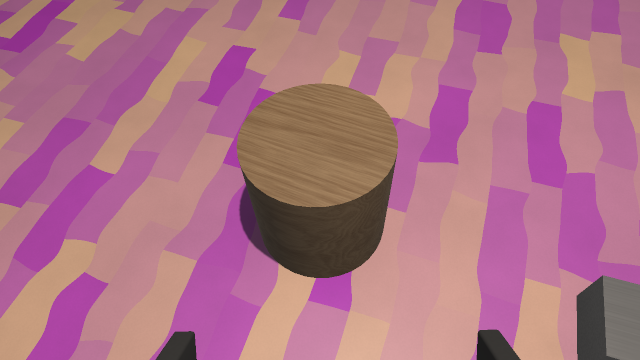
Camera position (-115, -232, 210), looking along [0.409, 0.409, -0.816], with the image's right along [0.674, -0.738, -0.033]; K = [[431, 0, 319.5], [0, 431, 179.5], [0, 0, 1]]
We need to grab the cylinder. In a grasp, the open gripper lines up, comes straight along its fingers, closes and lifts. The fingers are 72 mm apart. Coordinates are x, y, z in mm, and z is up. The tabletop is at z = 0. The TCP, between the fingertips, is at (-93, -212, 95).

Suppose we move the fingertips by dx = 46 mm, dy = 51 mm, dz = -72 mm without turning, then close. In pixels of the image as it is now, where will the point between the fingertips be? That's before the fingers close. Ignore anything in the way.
(318, 237)

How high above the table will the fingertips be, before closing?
23 mm

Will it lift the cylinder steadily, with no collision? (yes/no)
no
